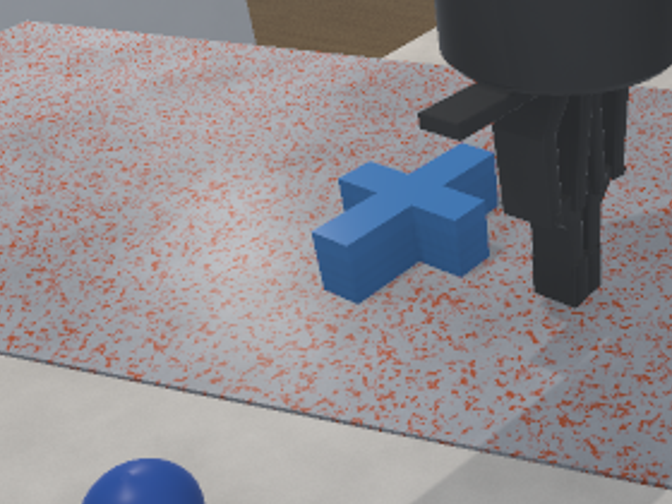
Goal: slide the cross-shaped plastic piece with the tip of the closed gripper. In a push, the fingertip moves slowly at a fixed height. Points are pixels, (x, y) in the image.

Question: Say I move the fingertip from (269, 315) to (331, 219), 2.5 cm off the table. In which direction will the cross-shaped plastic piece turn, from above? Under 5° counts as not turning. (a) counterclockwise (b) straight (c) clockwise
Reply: c
